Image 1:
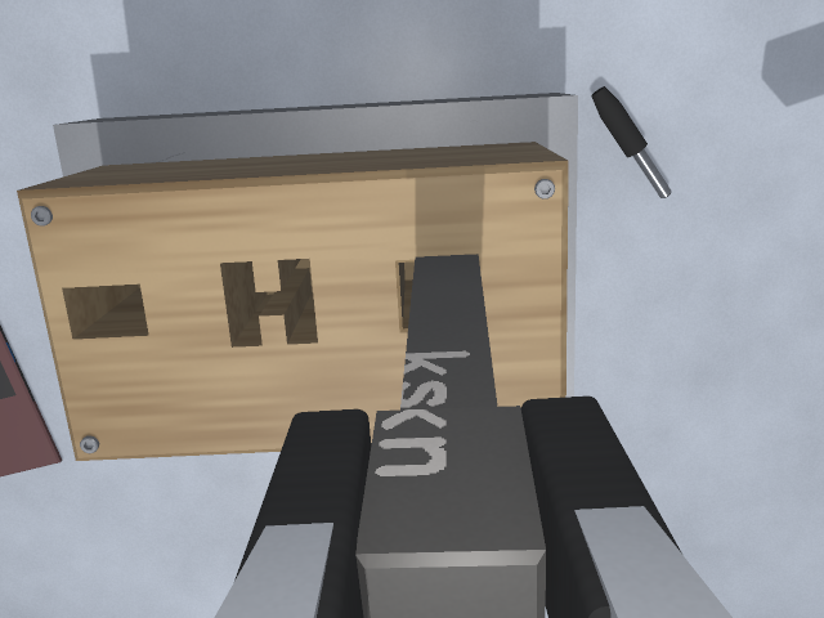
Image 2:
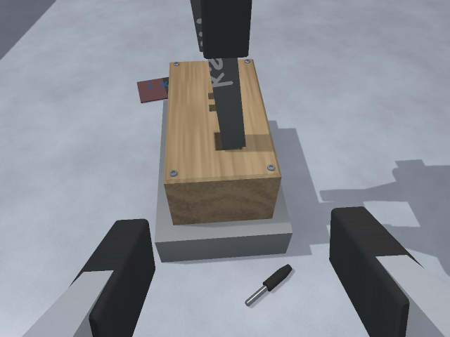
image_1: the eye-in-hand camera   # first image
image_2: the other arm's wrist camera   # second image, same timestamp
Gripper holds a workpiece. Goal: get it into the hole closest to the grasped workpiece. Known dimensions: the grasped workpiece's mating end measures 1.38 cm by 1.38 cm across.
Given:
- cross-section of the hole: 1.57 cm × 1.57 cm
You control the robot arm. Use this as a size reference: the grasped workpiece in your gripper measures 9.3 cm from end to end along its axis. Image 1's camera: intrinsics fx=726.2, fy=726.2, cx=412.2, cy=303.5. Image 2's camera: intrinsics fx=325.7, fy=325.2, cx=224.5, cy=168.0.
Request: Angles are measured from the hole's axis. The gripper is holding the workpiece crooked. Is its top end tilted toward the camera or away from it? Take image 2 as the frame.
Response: away
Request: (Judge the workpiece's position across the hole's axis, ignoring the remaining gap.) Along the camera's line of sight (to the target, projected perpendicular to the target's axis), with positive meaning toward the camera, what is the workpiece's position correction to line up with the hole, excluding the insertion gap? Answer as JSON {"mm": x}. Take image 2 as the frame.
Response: {"mm": -2.6}
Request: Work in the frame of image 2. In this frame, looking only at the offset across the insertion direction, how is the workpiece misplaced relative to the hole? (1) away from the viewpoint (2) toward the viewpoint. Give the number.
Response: 2
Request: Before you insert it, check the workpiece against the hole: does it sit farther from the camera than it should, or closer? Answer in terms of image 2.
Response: Closer
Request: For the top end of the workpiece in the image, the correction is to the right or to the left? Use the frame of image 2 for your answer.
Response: right
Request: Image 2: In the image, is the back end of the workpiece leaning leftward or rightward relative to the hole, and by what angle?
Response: Leftward, 7°
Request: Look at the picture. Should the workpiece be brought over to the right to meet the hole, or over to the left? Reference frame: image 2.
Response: left
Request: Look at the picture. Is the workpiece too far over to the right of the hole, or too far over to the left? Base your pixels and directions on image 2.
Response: right
